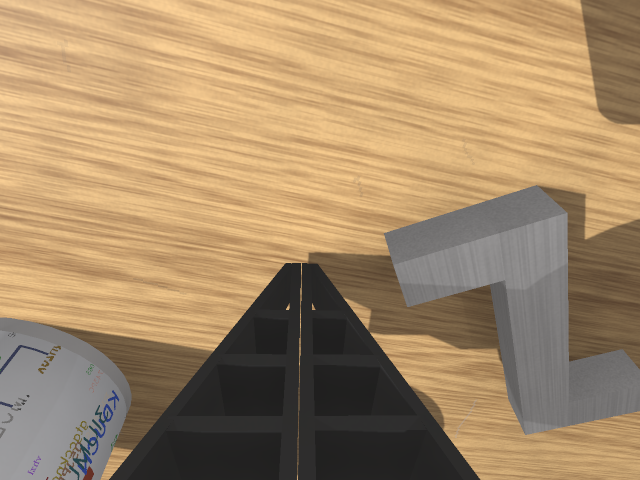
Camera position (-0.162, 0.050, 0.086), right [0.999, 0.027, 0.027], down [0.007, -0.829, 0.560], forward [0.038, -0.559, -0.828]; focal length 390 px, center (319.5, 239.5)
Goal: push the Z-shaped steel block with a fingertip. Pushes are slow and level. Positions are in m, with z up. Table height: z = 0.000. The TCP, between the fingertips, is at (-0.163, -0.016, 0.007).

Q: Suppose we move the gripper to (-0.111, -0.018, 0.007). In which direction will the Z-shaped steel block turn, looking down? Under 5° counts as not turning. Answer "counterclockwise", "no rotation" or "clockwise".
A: clockwise
